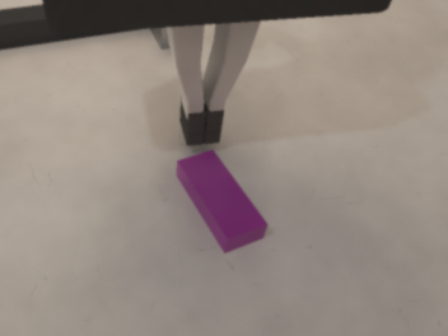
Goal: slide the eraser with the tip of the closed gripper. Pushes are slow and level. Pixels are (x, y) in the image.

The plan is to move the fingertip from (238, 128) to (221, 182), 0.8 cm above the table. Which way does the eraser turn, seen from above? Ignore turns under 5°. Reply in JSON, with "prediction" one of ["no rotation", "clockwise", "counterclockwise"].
{"prediction": "counterclockwise"}
